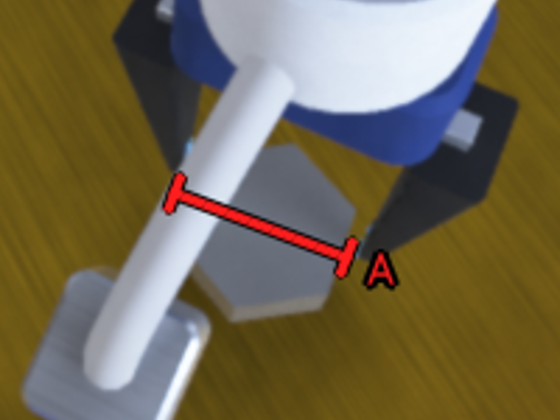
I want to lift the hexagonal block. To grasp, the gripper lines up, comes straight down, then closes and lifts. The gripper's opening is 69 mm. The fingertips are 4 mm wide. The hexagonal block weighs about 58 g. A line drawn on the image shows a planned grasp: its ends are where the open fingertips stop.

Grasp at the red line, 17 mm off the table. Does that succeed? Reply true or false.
true
